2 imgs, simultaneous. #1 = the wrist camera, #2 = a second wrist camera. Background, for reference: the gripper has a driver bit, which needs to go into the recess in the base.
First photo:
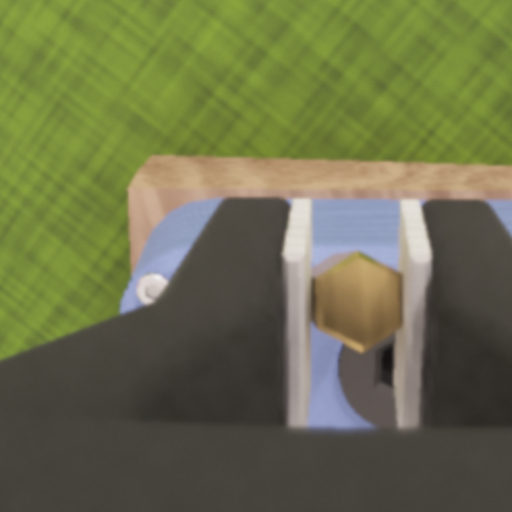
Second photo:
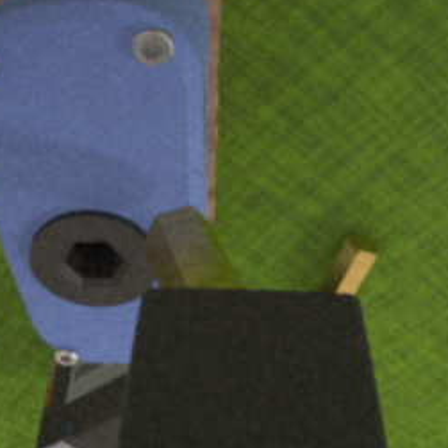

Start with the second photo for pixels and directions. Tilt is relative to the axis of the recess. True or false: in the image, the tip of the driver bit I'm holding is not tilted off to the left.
False

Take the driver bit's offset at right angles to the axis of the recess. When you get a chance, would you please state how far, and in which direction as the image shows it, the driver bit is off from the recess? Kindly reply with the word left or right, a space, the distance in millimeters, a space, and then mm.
right 10.7 mm

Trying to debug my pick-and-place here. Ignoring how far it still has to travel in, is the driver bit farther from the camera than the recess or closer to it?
Closer
